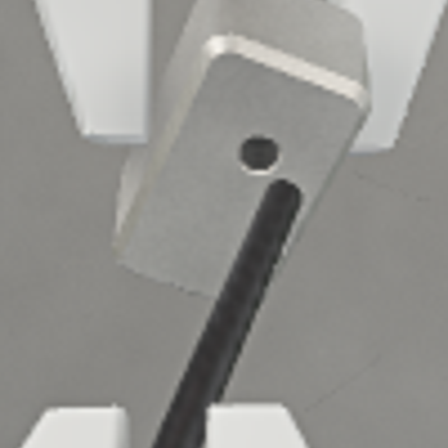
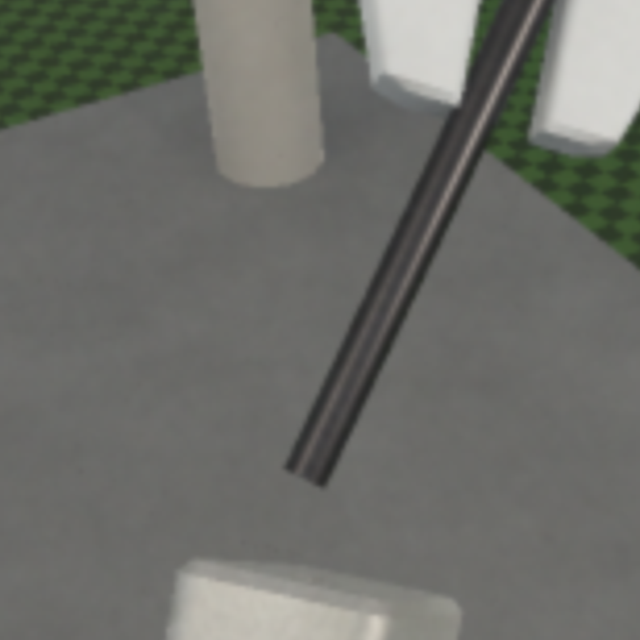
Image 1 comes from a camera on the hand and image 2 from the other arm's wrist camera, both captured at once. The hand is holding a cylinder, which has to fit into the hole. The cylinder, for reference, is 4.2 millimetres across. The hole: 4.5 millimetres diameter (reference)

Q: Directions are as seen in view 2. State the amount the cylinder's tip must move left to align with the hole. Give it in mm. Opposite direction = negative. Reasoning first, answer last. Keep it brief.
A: Tip at (304, 478), hole at (314, 578)
Gap along the axis ≈ 8.6 mm
Pushed straight in, it lands at (286, 573)
Its miss has a component of 28.9 px left
Scale that way ≈ 11.06 px/mm
Offset = 28.9 / 11.06 = 2.6 mm
Answer: -2.6
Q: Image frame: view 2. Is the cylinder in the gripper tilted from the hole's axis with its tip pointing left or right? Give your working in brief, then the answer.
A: Tip at (304, 478)
30 mm back along its center line: (449, 168)
If it were straight, that would be at (369, 135)
The difference has a component of 85.4 px right
At about 11.51 px/mm, that's 85.4 / 11.51 = 7.4 mm
Its back end leans asin(7.4 / 30) = 14° that way, so its tip points left
Answer: Left
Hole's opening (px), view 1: (259, 155)
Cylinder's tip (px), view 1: (283, 196)
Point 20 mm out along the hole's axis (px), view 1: (258, 267)
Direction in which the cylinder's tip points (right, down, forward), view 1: [0.25, -0.69, 0.68]
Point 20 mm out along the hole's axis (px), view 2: (357, 359)
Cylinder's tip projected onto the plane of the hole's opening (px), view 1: (283, 150)
